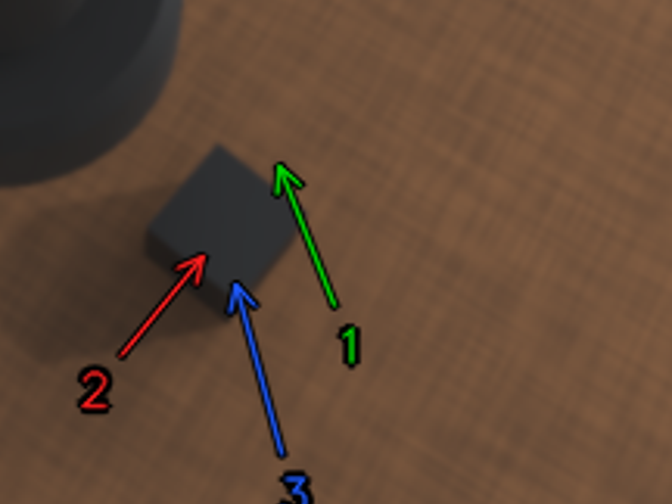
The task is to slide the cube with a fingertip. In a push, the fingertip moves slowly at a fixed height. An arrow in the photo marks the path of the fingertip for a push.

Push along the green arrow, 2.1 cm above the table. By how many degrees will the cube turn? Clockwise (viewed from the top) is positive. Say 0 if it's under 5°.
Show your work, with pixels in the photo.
The push goes from (334, 305) to (279, 166).
In the photo, it goes mostly up.
The center of mass is at (223, 234). Projected to the push's height, it's at (224, 229).
The push's line passes right of the center of mass.
Pushing up, right of the center of mass, turns it counterclockwise.
Answer: -45
